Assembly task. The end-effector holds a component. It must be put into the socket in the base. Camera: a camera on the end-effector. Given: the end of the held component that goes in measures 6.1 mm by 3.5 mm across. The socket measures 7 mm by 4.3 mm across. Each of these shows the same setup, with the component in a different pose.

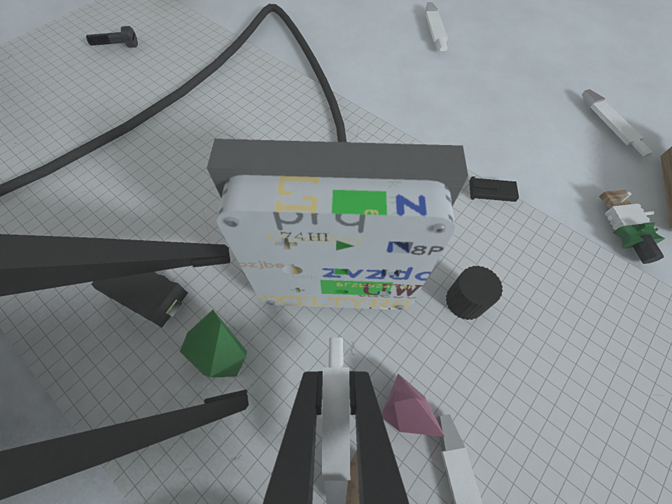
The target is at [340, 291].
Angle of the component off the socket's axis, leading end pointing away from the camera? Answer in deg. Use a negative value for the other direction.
0

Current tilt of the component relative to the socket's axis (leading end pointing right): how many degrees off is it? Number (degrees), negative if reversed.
-2

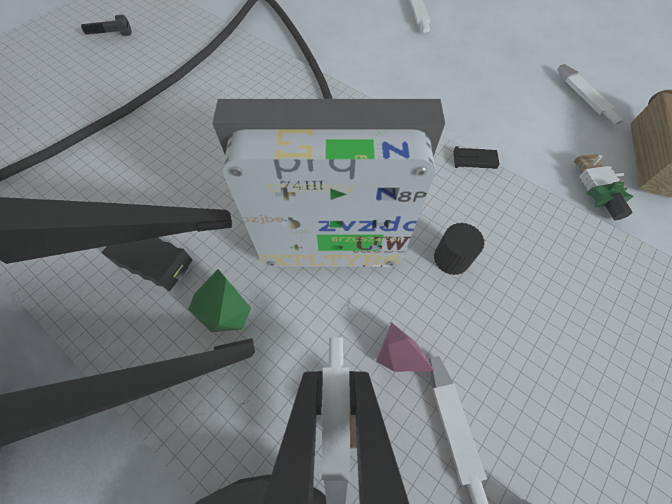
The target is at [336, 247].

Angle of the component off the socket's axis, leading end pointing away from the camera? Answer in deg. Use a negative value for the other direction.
0

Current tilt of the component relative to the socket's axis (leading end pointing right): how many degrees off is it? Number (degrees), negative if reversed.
0

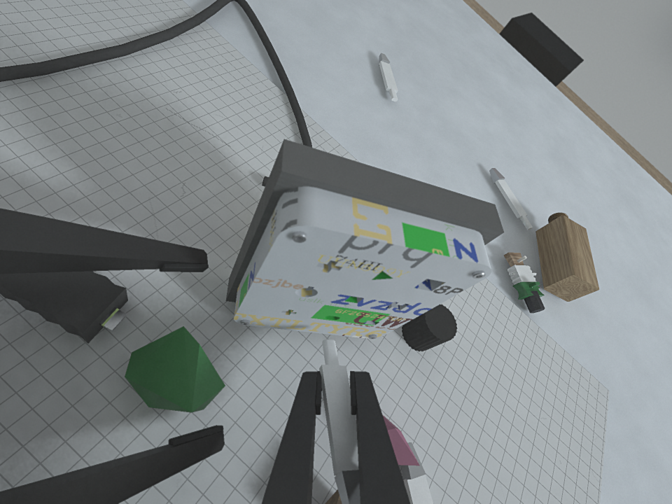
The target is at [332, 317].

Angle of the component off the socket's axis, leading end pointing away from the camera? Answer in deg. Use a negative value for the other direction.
15

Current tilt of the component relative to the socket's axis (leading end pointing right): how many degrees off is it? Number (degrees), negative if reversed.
-7

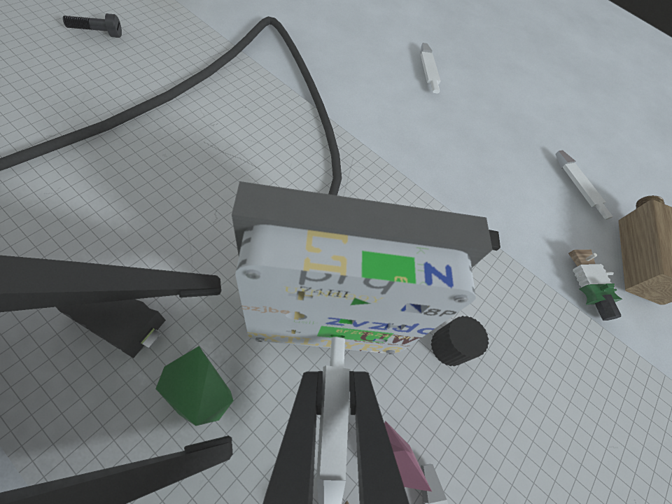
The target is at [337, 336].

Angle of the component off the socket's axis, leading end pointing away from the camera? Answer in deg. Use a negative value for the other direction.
0

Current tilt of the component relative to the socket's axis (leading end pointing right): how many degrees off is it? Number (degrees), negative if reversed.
0

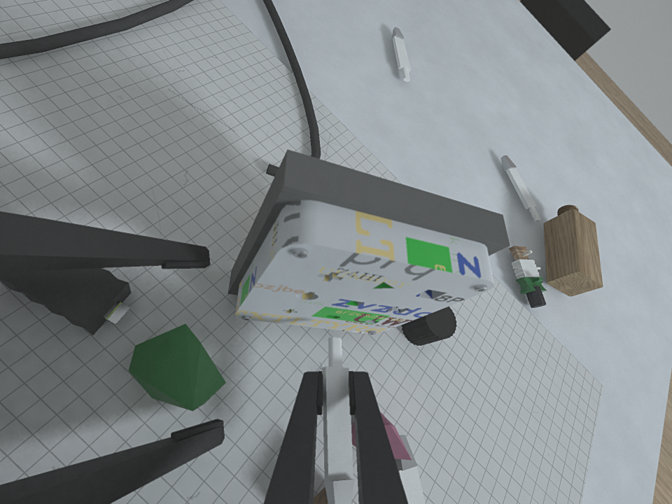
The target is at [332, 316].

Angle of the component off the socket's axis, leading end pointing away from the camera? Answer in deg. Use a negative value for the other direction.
3

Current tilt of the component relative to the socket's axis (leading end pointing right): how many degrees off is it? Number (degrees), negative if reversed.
-3

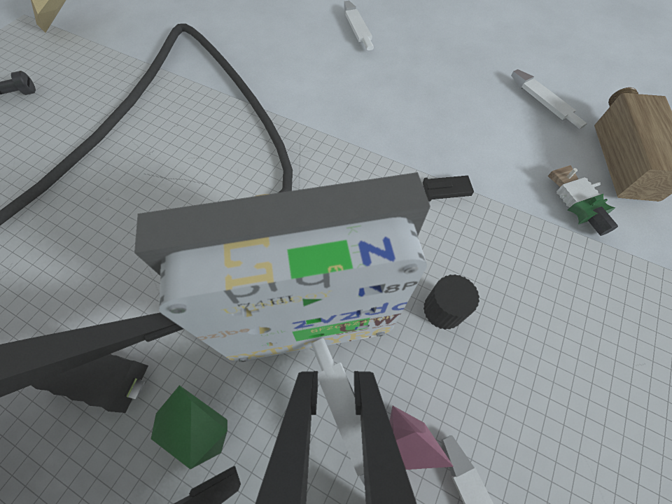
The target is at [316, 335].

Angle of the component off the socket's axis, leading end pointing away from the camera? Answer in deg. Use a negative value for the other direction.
0

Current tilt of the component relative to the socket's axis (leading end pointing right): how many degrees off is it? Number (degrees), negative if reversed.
-13

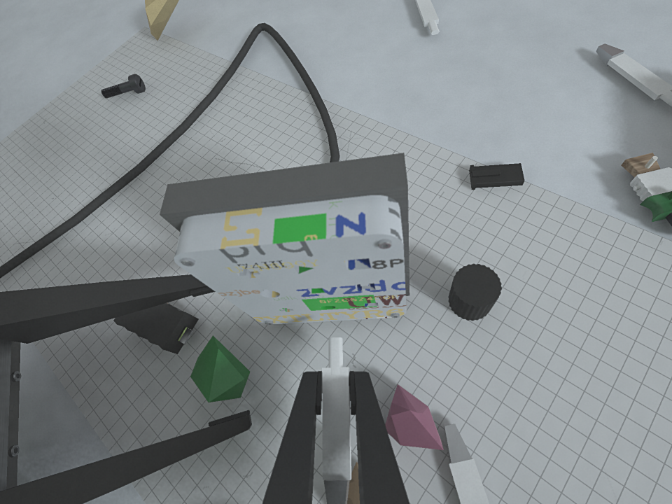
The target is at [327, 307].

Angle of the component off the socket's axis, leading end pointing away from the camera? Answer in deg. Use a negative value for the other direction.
-1

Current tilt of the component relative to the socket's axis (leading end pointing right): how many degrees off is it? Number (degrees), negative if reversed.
0

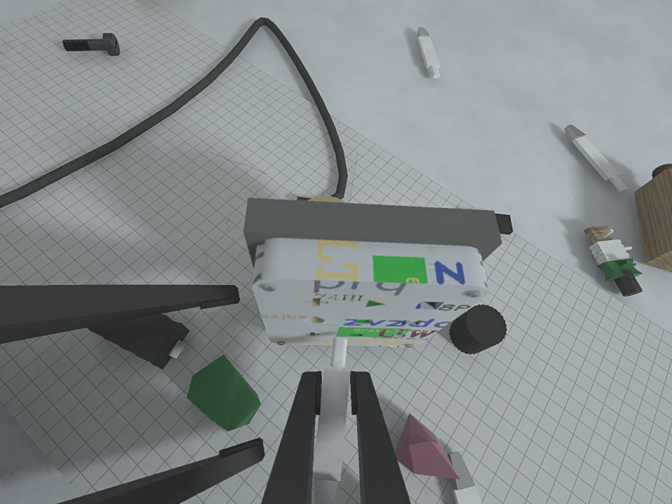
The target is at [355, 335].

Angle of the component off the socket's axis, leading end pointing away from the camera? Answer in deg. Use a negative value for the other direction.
1

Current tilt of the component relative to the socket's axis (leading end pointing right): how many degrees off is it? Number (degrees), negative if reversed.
6
